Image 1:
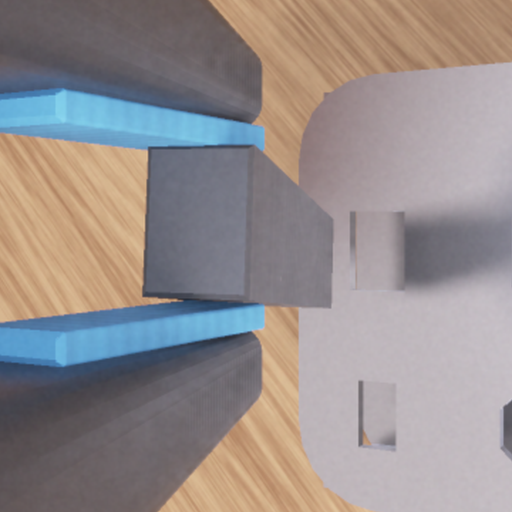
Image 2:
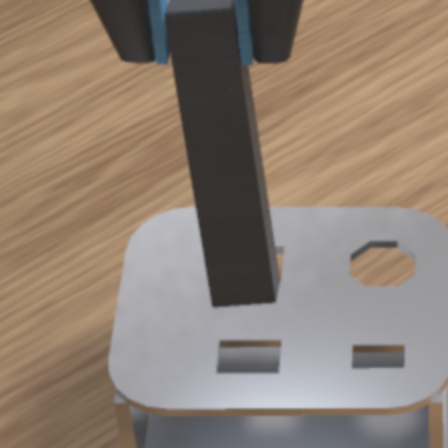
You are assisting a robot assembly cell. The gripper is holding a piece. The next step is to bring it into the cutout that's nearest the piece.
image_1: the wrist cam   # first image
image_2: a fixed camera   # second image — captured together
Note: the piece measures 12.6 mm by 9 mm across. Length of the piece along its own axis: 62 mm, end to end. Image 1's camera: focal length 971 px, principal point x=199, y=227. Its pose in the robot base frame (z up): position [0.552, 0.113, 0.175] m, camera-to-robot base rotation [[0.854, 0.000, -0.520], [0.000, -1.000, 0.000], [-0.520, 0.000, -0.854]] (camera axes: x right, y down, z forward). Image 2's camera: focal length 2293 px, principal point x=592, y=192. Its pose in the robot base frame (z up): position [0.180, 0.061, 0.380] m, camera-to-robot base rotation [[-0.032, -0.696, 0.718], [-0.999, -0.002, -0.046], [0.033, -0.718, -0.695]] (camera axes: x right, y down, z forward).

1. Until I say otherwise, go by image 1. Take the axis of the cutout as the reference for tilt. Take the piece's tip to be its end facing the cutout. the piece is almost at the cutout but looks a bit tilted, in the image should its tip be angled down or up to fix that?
its tip should be angled up.
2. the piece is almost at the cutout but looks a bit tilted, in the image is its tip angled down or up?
its tip is angled down.
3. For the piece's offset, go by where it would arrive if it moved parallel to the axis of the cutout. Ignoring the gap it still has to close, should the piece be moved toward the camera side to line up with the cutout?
Yes
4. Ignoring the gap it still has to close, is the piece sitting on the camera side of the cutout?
No
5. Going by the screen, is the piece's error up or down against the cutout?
The error is down on the screen.
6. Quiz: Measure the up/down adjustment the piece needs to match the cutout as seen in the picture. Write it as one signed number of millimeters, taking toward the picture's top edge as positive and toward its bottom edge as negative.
+1 mm
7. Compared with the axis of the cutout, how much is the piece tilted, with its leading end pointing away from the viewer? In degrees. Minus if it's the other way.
18
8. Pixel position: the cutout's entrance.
x=377, y=251
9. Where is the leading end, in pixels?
x=301, y=263
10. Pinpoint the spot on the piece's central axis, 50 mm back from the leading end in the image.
x=228, y=233
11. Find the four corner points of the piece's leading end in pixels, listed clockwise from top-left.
x=274, y=222, x=330, y=222, x=328, y=305, x=272, y=303
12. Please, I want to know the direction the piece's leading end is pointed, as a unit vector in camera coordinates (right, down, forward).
[0.24, 0.09, 0.97]
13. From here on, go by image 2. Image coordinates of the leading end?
x=246, y=295
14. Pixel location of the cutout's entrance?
x=248, y=356
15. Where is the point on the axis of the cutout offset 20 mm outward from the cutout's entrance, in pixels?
x=241, y=289
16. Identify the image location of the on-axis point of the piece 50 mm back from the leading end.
x=210, y=63
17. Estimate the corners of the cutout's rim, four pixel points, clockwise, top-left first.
x=219, y=340, x=281, y=340, x=278, y=373, x=215, y=373
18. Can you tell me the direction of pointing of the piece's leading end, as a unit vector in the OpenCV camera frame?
[0.07, 0.89, 0.45]
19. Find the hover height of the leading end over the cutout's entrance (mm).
22 mm
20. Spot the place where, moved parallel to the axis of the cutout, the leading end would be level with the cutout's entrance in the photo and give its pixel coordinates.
x=254, y=368
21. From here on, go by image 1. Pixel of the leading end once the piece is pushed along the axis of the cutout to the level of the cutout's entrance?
x=358, y=259
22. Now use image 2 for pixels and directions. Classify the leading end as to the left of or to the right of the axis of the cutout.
Right
